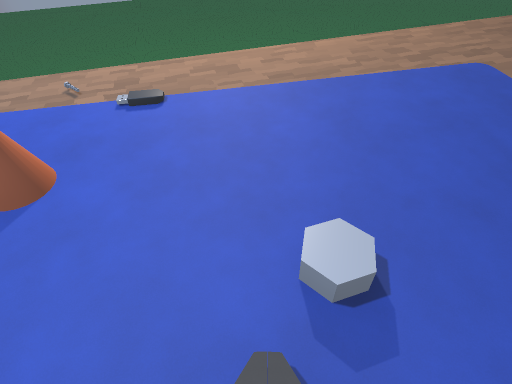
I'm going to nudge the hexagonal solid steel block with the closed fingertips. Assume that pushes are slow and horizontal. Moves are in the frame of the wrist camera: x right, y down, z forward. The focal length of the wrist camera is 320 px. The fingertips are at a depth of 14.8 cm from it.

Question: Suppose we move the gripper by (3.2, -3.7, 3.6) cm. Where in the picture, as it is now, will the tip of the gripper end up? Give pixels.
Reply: (320, 258)

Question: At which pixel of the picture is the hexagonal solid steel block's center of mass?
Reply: (335, 258)

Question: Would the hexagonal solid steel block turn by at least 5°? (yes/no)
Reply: yes
